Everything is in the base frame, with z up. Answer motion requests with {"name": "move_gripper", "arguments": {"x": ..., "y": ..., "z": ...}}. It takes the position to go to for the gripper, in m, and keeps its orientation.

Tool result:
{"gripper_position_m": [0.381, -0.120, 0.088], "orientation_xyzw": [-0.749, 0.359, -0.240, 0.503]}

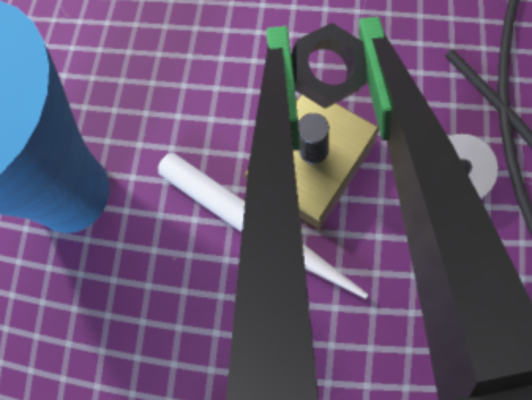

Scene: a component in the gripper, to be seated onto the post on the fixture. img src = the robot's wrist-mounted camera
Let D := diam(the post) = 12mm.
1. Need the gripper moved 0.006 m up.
{"name": "move_gripper", "arguments": {"x": 0.381, "y": -0.120, "z": 0.094}}
